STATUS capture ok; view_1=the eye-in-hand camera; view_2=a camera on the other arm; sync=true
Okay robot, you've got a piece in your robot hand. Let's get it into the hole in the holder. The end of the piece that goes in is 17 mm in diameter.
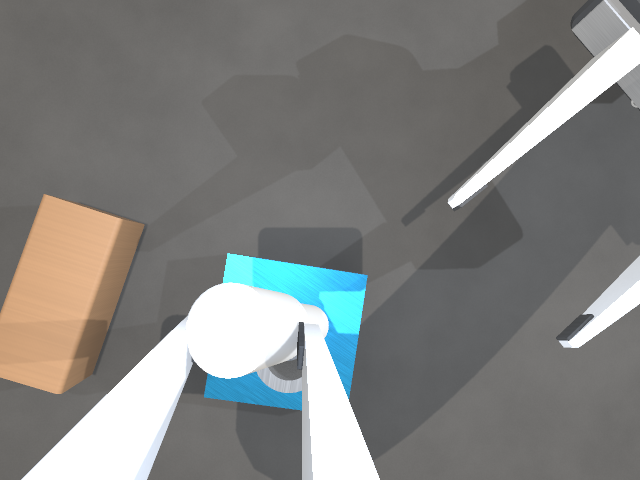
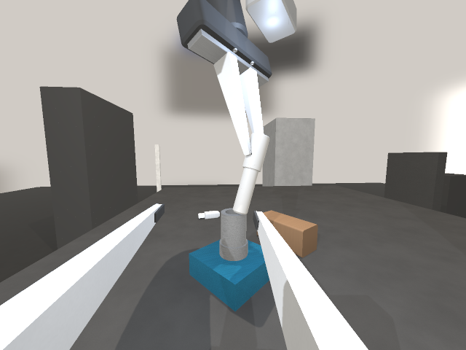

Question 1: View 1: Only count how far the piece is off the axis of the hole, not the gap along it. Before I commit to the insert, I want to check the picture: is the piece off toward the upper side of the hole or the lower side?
It's off toward the upper side in the picture.

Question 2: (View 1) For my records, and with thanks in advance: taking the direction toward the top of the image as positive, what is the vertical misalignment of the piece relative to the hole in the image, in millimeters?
+13.9 mm

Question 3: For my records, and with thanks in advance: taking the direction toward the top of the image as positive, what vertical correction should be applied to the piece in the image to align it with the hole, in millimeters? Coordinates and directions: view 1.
-13.9 mm

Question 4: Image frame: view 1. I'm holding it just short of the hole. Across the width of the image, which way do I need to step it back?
To the left.

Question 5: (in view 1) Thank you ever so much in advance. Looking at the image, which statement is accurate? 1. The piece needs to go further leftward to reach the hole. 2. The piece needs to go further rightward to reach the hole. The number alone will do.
1

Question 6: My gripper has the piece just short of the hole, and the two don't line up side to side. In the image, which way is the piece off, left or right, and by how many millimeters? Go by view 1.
Right, 8.4 mm

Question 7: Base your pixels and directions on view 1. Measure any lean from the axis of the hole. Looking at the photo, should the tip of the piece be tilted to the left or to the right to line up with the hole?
To the left.

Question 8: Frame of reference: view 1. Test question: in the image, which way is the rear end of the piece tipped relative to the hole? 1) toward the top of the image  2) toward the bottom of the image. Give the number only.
1
